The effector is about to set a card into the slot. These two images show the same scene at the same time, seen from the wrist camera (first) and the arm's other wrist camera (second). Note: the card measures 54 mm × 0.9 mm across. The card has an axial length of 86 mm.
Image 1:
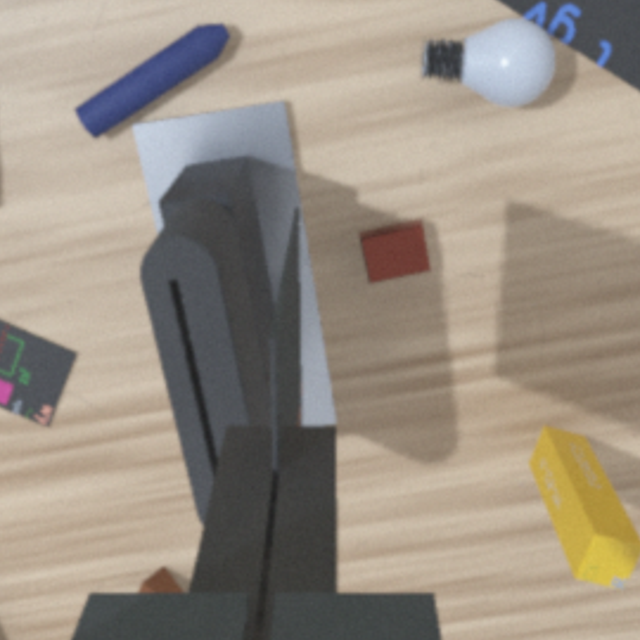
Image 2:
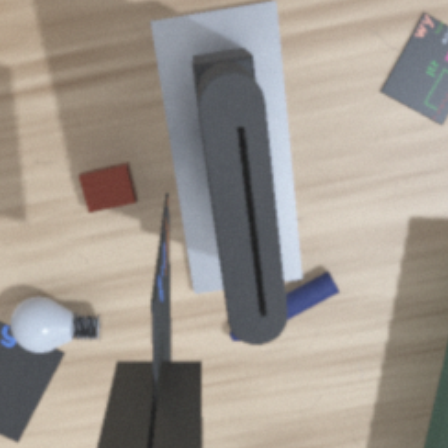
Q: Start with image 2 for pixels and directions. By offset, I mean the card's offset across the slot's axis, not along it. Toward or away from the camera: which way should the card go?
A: Toward the camera

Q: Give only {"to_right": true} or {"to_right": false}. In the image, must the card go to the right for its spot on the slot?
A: {"to_right": true}

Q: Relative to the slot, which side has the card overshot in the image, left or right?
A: Left

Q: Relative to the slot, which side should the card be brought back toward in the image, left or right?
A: Right

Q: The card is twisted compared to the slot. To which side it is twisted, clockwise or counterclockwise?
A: Clockwise

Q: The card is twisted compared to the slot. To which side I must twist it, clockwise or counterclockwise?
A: Counterclockwise

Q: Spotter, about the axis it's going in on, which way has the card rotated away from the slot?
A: Clockwise
